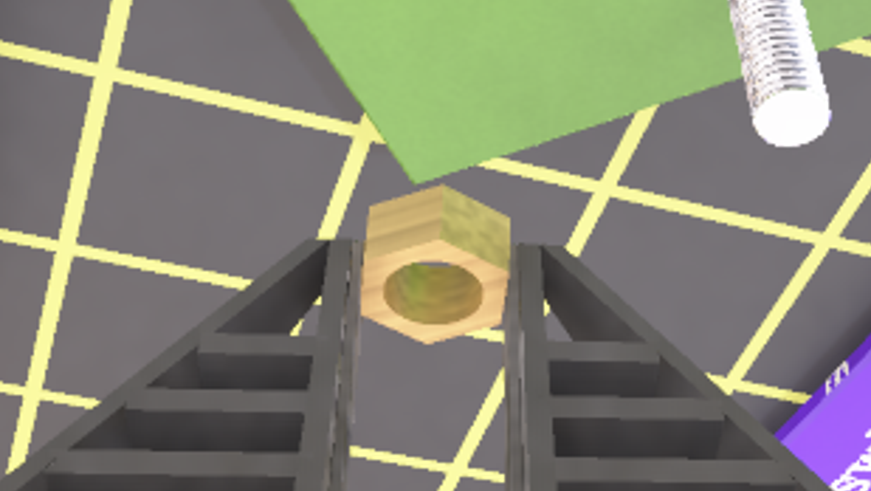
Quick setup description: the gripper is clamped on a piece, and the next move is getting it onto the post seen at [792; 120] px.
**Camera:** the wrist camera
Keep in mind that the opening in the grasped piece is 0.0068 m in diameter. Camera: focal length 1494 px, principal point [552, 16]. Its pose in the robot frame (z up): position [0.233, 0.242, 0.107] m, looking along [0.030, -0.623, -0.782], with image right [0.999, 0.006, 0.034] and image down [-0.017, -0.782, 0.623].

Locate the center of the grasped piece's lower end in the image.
[437, 235]

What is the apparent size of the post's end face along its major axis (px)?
76

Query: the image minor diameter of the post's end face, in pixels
55

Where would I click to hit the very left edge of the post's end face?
[754, 123]

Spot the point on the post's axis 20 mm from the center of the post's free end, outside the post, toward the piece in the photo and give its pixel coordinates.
[841, 327]

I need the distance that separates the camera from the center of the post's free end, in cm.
11.5 cm

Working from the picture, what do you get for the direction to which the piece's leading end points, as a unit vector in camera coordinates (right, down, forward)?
[-0.01, -0.65, 0.76]

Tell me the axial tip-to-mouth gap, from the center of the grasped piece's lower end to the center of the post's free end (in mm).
11

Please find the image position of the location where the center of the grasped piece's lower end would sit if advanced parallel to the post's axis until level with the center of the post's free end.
[441, 126]

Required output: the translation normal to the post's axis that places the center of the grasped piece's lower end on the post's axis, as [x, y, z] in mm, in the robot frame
[26.6, 0.0, 0.0]

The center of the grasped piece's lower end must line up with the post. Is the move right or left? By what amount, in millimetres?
26 mm right

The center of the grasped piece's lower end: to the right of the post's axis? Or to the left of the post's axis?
left

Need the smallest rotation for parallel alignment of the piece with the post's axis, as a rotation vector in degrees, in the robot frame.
[-2, 2, 0]

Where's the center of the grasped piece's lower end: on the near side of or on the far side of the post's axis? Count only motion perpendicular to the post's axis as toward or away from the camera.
near side

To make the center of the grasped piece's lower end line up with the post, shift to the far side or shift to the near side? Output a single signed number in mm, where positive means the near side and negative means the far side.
-3

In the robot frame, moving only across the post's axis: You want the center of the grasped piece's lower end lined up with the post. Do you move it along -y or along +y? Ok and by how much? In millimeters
0 mm

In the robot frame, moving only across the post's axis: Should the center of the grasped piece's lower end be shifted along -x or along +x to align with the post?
+x
